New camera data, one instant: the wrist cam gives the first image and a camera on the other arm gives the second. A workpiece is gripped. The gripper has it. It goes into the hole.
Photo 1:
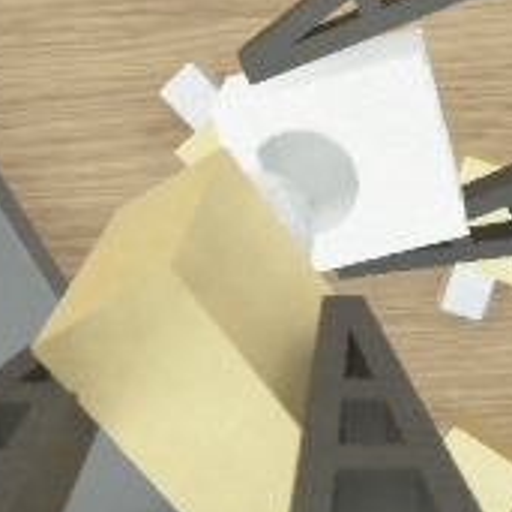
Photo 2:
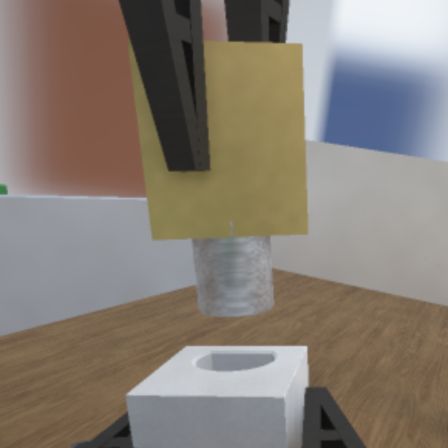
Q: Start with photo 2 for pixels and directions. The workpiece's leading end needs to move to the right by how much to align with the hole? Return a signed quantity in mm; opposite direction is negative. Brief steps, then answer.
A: Tip at (237, 309), hole at (235, 357)
Gap along the axis ≈ 9.3 mm
Pushed straight in, it lands at (240, 350)
Its miss has a component of 5.5 px to the right
Scale that way ≈ 4.69 px/mm
Offset = 5.5 / 4.69 = 1.2 mm
Final answer: -1.2

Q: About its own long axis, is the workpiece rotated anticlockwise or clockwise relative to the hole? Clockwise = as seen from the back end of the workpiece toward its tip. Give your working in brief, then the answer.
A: Across its tip, its midline runs from (201, 311) to (272, 306)
Matched to the hole, that would run from (202, 309) to (271, 308)
So it's rolled about 16° anticlockwise
Final answer: Anticlockwise

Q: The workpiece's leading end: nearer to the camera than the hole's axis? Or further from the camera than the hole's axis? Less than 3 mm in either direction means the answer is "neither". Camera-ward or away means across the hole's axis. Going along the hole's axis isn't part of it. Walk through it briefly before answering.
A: Photo 2: tip at (237, 309), hole at (235, 357)
Photo 1: tip at (258, 223), hole at (301, 186)
Let g be the gap along the axis, d the offset away from photo 2's camera, and s the offset to the right in photo 2
s ≈ 1.2 mm
In photo 2 it looks 10.4 mm out along the axis: 0.96 g + 0.29 d = 10.4
In photo 1 it looks -4.7 mm across the axis (right is positive): -0.7 d - 0.71 s = -4.7
Solving: g = 9.2 mm, d = 5.5 mm
Final answer: Further
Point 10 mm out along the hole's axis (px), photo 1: (295, 213)
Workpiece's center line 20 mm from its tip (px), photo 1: (238, 289)
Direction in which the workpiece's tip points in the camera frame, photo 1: [-0.03, -0.46, 0.89]
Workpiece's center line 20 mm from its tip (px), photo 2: (229, 212)
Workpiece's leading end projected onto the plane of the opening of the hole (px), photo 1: (266, 197)

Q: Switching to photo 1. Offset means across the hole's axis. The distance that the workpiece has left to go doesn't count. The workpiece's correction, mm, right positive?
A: 4.5 mm

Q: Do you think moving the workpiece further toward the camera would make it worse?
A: No

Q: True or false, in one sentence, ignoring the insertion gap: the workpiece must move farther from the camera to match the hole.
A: False, it must not move farther from the camera.

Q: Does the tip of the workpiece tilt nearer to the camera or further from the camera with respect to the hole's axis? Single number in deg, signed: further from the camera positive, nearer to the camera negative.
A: 0
